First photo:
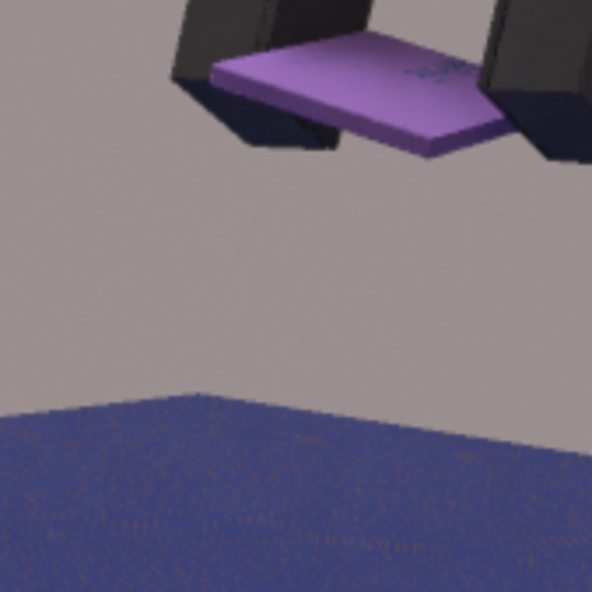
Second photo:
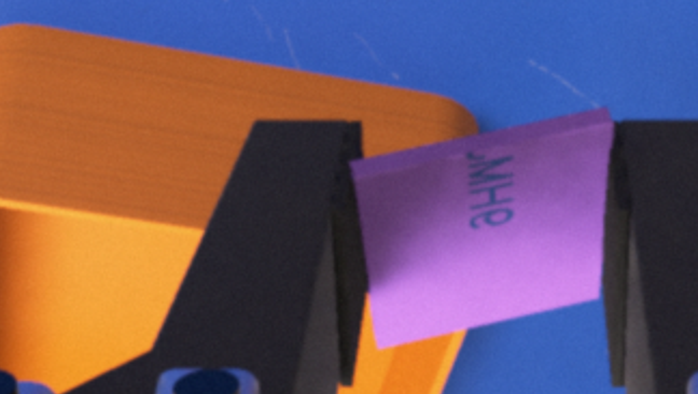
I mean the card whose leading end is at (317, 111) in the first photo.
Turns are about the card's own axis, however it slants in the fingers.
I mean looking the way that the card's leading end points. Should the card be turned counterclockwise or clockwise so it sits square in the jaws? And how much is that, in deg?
15° clockwise
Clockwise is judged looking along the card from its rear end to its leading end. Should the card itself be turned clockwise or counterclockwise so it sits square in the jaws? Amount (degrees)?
15° clockwise
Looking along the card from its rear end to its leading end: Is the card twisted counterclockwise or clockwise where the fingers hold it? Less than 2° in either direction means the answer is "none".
counterclockwise
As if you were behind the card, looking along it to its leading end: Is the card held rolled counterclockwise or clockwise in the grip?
counterclockwise
